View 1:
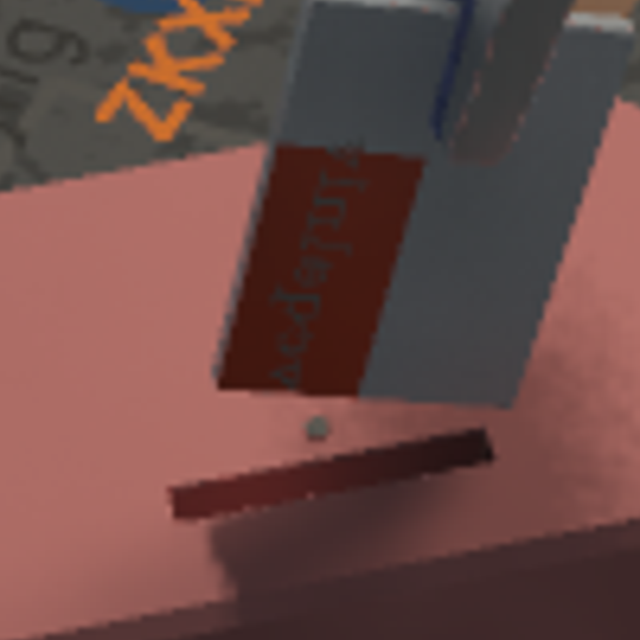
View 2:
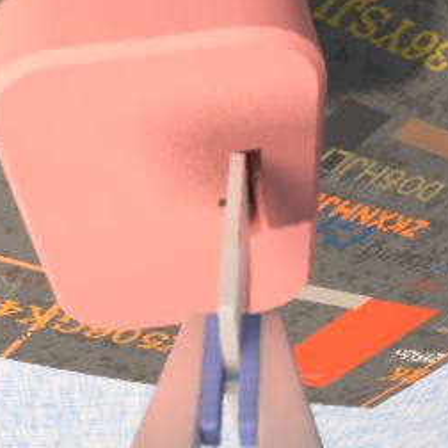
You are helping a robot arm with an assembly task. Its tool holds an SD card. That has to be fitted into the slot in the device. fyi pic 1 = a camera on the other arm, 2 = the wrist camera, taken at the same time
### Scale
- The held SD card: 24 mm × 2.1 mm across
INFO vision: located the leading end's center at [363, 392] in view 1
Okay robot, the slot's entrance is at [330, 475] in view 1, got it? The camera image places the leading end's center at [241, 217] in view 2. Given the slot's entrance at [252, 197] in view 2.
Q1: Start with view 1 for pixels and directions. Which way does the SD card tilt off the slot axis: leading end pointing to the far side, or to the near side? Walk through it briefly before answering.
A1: If it were straight, the SD card would be seen about 42° from end-on
It's seen about 57° from end-on
Its tail end leans 57 - 42 = 15° to the far side, so its leading end points to the near side
Answer: near side
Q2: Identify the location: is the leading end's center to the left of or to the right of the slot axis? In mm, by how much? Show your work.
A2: Leading end at [363, 392], slot at [330, 475]
Gap along the axis ≈ 5.5 mm
Pushed straight in, it lands at [365, 441]
Its miss has a component of 36.1 px right
Scale that way ≈ 12.87 px/mm
Offset = 36.1 / 12.87 = 2.8 mm
Answer: 2.8 mm right
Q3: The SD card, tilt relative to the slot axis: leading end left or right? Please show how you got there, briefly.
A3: Leading end at [363, 392]
20 mm back along its center line: [430, 161]
If it were straight, that would be at [355, 198]
The difference has a component of 77.2 px right
At about 14.01 px/mm, that's 77.2 / 14.01 = 5.5 mm
Its tail end leans asin(5.5 / 20) = 16° that way, so its leading end points left
Answer: left
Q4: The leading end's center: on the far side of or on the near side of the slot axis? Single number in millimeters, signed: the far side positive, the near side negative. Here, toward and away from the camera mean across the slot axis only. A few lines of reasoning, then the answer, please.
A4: View 1: leading end at [363, 392], slot at [330, 475]
View 2: leading end at [241, 217], slot at [252, 197]
Let g be the gap along the axis, d the offset away from view 1's camera, and s the offset to the right in view 1
s ≈ 2.8 mm
In view 1 it looks 6.0 mm out along the axis: 0.65 g + 0.76 d - 0.01 s = 6.0
In view 2 it looks 2.6 mm out along the axis: 0.83 g - 0.15 d - 0.54 s = 2.6
Solving: g = 5.5 mm, d = 3.2 mm
Answer: 3.2
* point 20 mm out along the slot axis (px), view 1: [320, 290]
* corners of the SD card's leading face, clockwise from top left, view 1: [210, 374], [505, 394], [512, 410], [215, 391]
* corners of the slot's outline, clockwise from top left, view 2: [240, 152], [261, 148], [263, 236], [244, 239]
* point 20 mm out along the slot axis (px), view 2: [275, 306]
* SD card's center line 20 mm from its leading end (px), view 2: [236, 308]
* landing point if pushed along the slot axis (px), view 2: [235, 188]
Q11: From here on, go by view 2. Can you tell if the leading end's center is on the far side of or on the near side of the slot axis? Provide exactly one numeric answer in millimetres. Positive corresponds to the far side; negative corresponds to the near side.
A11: -3.5
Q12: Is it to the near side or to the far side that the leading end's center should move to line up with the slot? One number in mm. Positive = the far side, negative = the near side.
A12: 3.5
